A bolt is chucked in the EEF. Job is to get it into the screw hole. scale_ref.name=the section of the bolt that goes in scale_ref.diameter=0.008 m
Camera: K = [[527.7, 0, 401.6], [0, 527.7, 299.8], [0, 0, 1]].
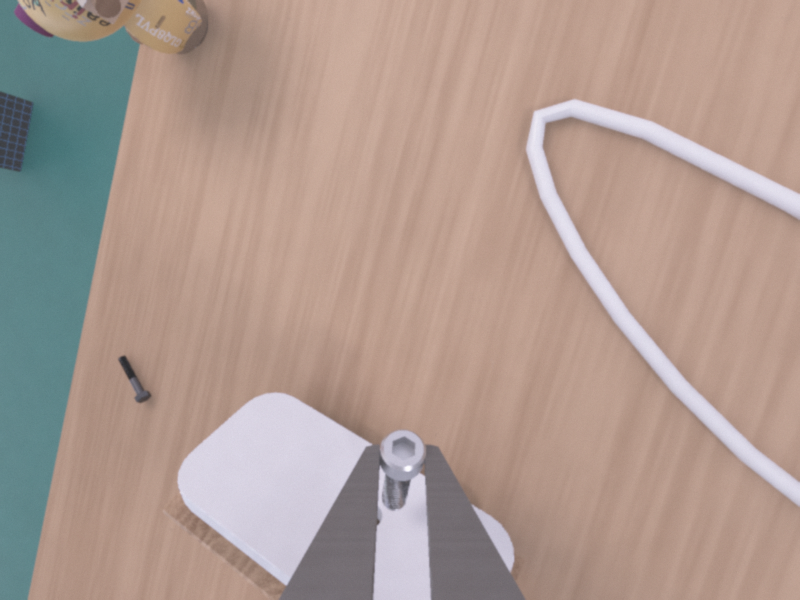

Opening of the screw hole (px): [369, 515]
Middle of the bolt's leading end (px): [393, 499]
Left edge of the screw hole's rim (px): [355, 514]
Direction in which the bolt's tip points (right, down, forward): [-0.09, 0.69, 0.72]
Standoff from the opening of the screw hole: 9.9 mm
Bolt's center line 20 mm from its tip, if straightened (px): [397, 463]
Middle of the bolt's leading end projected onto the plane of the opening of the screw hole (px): [392, 514]
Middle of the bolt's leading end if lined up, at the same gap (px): [369, 499]

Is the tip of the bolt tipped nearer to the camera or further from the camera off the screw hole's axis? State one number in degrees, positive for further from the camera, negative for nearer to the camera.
+6

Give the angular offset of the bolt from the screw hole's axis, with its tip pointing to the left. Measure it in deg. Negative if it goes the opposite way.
+2

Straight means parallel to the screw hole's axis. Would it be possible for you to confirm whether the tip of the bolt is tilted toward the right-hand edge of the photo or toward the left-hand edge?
It is tilted toward the left-hand edge.

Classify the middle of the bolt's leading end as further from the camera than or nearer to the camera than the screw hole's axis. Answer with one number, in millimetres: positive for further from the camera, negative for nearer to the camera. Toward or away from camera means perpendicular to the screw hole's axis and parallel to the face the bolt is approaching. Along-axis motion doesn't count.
+0.8

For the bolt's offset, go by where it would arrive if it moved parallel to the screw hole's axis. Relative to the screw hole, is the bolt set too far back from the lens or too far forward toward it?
Too far back from the lens, 0.8 mm.
